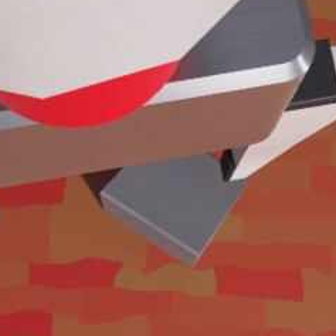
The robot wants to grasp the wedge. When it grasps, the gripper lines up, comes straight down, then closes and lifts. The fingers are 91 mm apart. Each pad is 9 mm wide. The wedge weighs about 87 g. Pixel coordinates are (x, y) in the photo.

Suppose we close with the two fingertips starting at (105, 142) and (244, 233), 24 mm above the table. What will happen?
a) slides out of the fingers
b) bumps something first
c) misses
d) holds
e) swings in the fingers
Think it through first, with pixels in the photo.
Way in: clear.
The fingers overlap it by 7 mm from their tips.
Width at the pads: 59 mm
Once gripped, the pads press on it head-on.
Weight: about 87 g
Center of mass: (169, 203), 7 mm horizontally from the middle of where it's gripped
The pads can hold that.
Answer: d
